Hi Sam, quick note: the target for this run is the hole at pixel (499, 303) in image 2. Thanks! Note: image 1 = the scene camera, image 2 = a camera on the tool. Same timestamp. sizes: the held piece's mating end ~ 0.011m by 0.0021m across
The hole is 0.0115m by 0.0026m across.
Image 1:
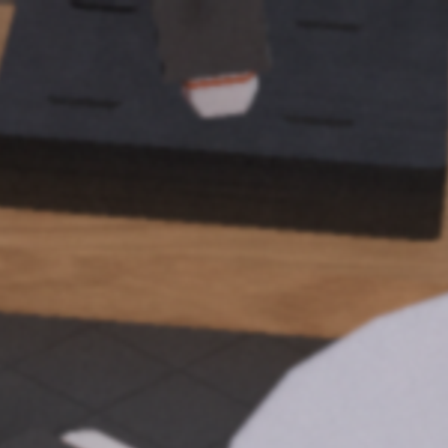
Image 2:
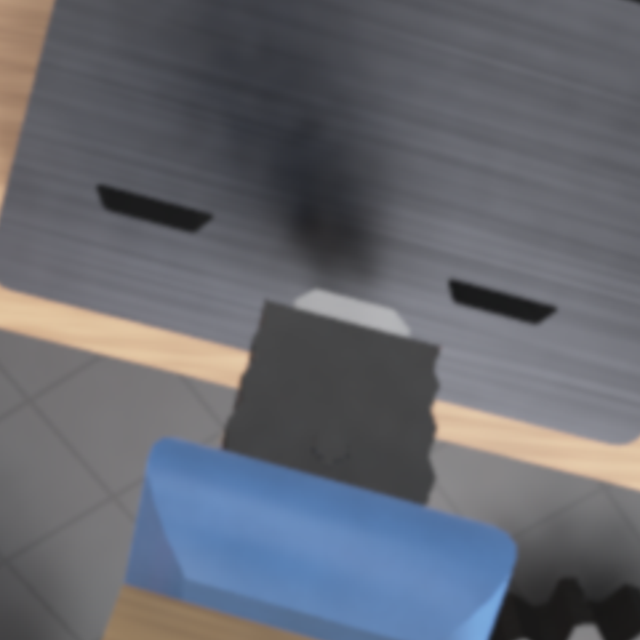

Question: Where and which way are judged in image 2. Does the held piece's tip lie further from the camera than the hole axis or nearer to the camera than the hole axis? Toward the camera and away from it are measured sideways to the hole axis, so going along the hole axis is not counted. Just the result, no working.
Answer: nearer
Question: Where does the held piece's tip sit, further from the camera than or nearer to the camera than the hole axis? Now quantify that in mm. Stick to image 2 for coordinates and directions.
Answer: 5.2 mm nearer
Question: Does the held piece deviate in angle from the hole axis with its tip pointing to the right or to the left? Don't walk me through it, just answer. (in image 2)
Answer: right
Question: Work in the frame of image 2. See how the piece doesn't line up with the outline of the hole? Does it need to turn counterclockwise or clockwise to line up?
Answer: clockwise
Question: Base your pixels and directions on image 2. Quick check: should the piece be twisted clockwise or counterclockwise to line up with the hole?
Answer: clockwise
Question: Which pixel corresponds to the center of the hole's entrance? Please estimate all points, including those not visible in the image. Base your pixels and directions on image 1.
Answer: (319, 121)
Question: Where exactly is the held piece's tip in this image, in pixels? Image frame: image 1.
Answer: (223, 112)
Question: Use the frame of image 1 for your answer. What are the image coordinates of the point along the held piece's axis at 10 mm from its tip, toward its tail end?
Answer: (214, 51)
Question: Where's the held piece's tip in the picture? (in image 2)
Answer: (353, 305)
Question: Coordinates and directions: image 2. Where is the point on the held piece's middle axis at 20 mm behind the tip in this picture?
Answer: (328, 441)
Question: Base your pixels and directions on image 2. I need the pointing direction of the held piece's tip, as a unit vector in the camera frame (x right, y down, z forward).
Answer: [0.17, -0.33, 0.93]
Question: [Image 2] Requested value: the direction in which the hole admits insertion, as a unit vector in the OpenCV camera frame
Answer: [-0.02, -0.31, 0.95]
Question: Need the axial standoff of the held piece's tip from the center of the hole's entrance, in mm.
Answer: 1.9
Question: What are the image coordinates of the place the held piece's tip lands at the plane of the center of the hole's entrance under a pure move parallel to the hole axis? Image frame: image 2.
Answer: (351, 295)
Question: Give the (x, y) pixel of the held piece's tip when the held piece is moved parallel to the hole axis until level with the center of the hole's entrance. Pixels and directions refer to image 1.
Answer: (222, 123)
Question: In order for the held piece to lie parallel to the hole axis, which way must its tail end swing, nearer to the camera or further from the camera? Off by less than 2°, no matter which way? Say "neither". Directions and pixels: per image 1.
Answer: further
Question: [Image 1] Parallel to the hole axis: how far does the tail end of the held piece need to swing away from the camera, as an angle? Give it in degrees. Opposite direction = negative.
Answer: 5
